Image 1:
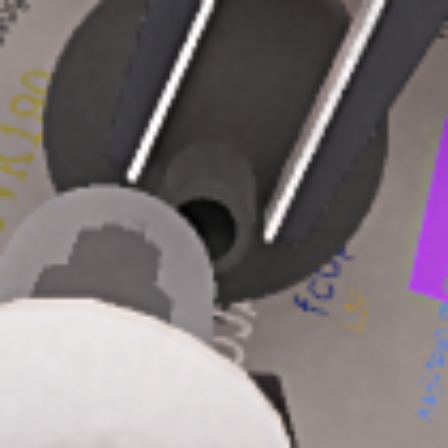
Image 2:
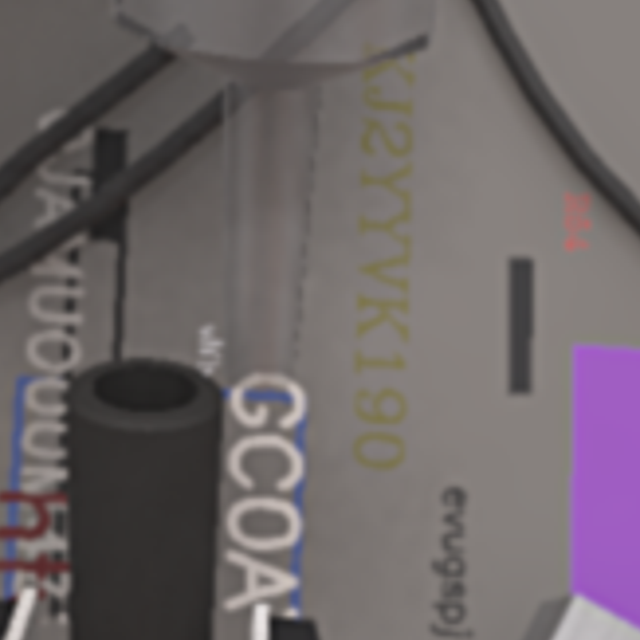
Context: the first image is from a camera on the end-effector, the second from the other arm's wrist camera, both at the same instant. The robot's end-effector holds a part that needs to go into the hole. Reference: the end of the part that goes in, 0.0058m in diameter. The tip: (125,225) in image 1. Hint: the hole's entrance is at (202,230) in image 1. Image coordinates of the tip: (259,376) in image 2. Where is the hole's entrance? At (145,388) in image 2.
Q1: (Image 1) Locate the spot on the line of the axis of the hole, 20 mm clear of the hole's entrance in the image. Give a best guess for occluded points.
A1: (194,287)
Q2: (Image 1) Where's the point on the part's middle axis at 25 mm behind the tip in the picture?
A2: (104,299)
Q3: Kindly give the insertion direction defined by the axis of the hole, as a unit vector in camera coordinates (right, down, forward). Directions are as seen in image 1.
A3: [-0.04, -0.31, 0.95]
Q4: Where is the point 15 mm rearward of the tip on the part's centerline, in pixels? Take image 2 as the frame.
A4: (269,148)
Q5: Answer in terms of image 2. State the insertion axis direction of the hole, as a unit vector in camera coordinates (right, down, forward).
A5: [-0.09, 0.85, 0.53]
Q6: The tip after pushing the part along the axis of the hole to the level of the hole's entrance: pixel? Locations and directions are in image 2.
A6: (259,378)
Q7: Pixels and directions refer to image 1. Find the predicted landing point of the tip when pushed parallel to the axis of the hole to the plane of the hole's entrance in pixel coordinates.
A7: (126,225)
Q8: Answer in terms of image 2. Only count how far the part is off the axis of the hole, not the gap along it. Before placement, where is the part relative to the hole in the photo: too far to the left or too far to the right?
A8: It's too far to the right.
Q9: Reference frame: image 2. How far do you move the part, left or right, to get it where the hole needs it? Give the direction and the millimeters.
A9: 7.3 mm left
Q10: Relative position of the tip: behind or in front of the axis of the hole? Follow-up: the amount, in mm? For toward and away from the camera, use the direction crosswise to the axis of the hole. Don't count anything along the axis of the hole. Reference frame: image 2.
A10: 2.3 mm behind
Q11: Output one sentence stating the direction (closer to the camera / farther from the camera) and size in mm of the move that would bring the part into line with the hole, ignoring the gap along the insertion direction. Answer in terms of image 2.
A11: Move it 2.3 mm closer to the camera.
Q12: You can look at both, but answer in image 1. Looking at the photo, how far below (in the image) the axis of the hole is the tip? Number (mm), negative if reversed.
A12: -0.6
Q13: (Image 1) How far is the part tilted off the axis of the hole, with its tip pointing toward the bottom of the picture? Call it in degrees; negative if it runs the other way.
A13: 0
